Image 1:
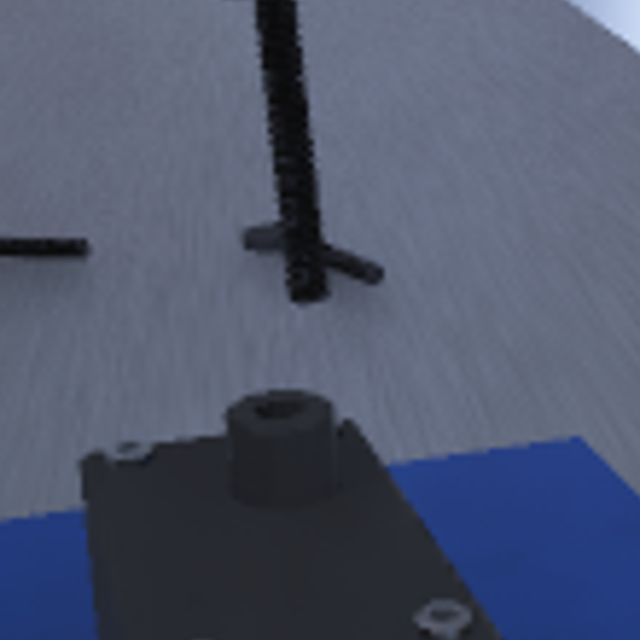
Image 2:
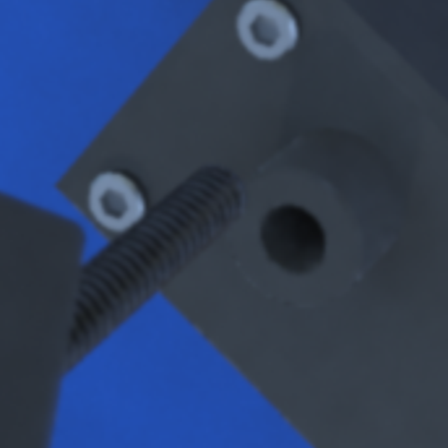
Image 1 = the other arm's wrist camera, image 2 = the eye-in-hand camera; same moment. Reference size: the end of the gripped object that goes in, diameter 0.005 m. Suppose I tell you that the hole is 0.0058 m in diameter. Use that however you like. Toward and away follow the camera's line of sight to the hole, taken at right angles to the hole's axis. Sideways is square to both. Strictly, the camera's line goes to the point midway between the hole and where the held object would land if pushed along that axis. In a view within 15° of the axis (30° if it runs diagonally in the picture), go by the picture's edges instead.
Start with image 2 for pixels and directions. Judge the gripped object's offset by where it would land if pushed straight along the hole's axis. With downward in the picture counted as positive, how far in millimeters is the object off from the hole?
-6.4 mm
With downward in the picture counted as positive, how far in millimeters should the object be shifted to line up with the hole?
+6.4 mm
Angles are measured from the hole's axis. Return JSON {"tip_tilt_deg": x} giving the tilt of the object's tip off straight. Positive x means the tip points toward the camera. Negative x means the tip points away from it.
{"tip_tilt_deg": 3.4}
